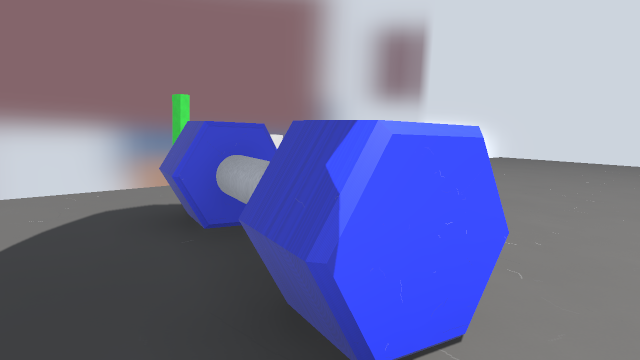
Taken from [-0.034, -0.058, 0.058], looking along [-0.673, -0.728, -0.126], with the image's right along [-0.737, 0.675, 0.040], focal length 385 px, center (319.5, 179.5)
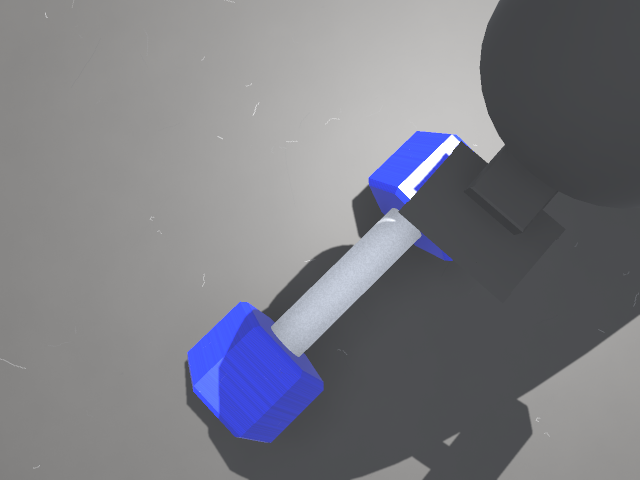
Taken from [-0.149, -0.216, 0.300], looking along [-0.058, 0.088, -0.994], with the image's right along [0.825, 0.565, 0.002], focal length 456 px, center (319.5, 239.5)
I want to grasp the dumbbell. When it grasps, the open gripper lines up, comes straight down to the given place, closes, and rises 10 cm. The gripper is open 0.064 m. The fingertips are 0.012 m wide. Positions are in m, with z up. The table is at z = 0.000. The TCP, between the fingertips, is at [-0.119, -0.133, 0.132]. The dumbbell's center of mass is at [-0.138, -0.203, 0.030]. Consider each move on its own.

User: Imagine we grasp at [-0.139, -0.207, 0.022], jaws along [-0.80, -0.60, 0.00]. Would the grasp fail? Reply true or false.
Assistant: true

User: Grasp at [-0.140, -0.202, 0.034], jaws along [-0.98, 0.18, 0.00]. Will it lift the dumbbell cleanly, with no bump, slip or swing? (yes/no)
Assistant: no

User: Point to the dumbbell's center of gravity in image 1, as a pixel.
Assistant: [272, 188]
